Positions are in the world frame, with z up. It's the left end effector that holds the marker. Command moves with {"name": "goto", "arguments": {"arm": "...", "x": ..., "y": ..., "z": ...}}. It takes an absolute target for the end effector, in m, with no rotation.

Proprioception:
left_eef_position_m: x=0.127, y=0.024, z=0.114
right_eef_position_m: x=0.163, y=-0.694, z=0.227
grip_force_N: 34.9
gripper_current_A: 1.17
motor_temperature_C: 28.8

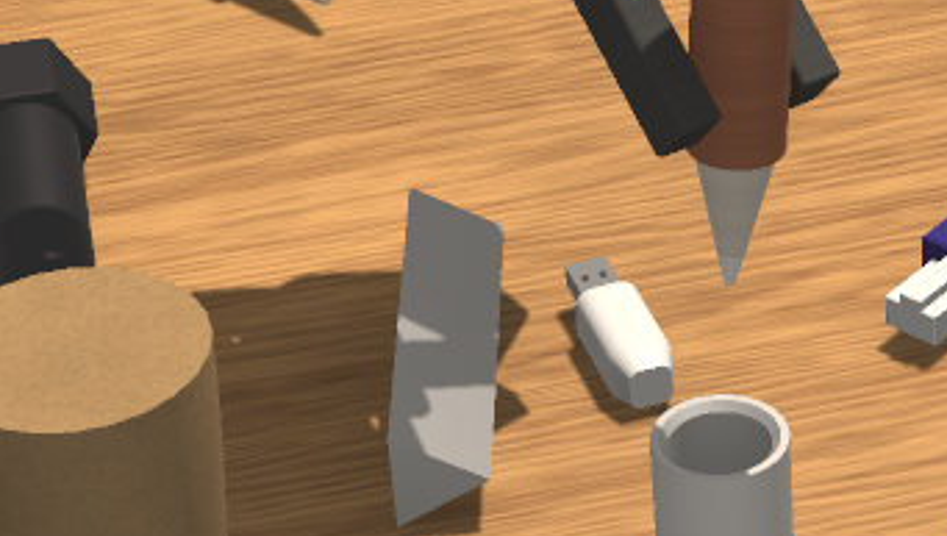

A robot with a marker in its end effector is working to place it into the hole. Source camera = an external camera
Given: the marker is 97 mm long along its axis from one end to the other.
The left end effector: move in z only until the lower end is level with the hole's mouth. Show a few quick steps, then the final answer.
Now at x=0.127, y=0.024, z=0.114
Move by x=0.000, y=0.000, z=-0.033
x: 0.127 + 0.000 = 0.127
y: 0.024 + 0.000 = 0.024
z: 0.114 - 0.033 = 0.081
Answer: {"name": "goto", "arguments": {"arm": "left", "x": 0.127, "y": 0.024, "z": 0.081}}
